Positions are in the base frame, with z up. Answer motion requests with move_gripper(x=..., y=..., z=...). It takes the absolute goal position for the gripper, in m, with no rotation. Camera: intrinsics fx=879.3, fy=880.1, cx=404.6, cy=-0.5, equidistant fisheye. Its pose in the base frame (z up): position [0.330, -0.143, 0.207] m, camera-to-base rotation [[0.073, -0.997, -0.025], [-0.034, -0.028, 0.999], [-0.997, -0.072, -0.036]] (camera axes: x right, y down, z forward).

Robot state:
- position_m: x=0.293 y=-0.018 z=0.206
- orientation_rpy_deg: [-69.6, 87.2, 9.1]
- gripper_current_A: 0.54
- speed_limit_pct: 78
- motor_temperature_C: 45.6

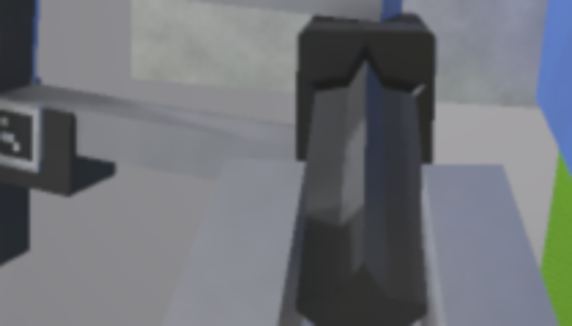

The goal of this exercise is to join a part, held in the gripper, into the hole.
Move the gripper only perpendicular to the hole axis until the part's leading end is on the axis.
move_gripper(x=0.293, y=-0.018, z=0.206)
